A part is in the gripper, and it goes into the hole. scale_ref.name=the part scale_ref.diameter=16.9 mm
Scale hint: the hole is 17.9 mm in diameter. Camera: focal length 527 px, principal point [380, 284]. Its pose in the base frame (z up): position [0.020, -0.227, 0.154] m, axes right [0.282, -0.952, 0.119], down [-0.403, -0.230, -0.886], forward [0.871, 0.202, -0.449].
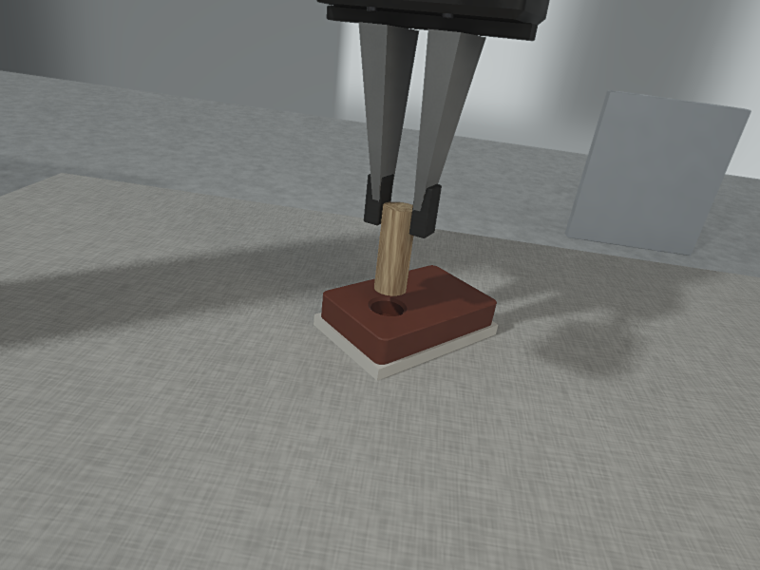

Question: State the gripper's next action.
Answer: It's lined up and straight, so guide it straight in.
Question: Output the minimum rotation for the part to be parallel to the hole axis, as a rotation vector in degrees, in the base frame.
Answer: [1, -2, 0]
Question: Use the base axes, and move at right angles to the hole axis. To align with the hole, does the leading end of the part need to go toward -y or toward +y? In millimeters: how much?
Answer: 0 mm
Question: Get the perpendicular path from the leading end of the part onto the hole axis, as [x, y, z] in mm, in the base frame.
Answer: [0.0, 0.0, 0.0]
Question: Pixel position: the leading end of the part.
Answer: [390, 288]
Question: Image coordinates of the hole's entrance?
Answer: [387, 306]
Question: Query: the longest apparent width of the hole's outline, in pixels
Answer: 33 px
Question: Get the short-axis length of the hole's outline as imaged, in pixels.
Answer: 16 px
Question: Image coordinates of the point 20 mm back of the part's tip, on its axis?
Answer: [394, 253]
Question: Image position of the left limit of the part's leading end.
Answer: [374, 286]
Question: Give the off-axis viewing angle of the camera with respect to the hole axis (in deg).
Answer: 61°
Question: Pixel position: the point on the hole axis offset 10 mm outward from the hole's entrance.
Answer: [389, 289]
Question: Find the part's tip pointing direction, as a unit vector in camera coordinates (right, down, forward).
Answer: [-0.10, 0.90, 0.42]
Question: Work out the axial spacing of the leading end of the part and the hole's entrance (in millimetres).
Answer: 11 mm
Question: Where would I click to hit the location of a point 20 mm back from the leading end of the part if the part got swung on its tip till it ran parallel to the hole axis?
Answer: [395, 253]
